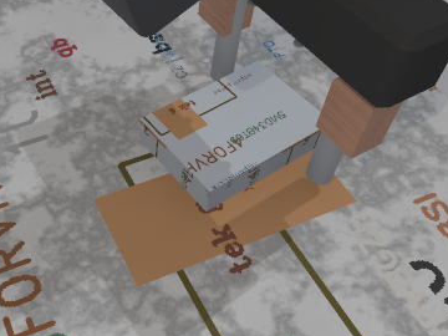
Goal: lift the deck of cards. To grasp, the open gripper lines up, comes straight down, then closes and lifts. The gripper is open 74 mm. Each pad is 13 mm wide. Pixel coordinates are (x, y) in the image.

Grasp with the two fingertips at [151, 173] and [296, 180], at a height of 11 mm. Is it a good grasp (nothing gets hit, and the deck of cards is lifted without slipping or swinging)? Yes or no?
No
